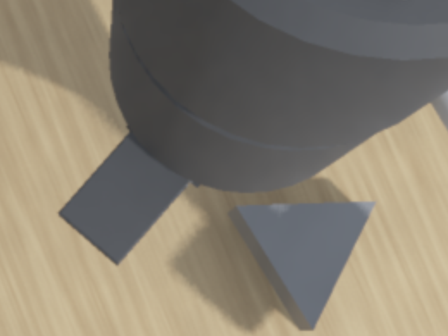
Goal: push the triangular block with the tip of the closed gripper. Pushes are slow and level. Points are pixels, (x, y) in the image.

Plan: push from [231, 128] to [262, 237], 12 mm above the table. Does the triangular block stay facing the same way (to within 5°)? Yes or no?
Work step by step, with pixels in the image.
In the image, it goes mostly down.
The center of mass is at [301, 248].
The push's line passes left of the center of mass.
Pushing down, left of the center of mass, turns it counterclockwise.
Answer: No
